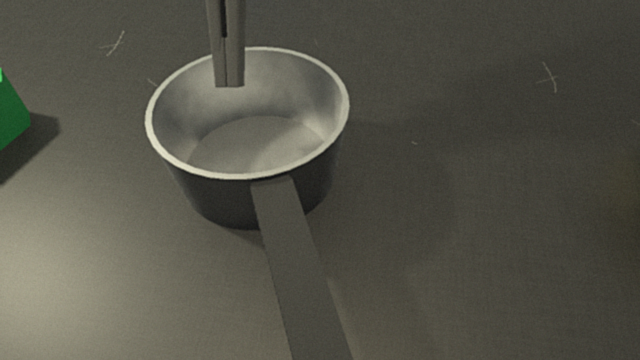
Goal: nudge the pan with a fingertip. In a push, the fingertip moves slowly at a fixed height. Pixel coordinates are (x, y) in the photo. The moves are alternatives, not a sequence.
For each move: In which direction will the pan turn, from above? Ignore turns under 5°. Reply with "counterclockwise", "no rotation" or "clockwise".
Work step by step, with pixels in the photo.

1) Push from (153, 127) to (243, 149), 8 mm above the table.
Center of mass: (257, 152)
Looking along the push, its line passes 12 mm left of the center of mass.
Pushing on the left turns it clockwise.
Answer: clockwise

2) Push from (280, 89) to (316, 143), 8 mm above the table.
Center of mass: (257, 152)
Looking along the push, its line passes 43 mm left of the center of mass.
Pushing on the left turns it clockwise.
Answer: clockwise
